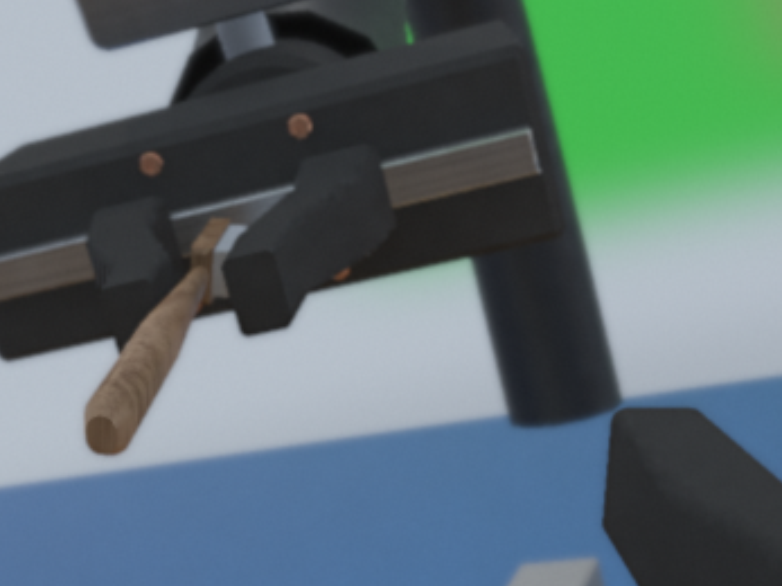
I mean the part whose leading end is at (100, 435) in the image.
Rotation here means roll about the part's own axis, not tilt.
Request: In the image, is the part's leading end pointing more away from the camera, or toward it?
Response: Toward

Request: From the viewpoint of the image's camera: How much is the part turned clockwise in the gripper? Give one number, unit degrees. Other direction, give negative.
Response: 18

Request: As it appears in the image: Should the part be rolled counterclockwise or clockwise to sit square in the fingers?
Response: Counterclockwise

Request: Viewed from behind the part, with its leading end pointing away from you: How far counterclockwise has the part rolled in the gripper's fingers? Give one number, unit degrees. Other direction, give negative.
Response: 18

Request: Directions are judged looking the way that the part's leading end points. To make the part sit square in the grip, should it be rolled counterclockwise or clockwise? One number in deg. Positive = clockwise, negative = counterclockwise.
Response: 18
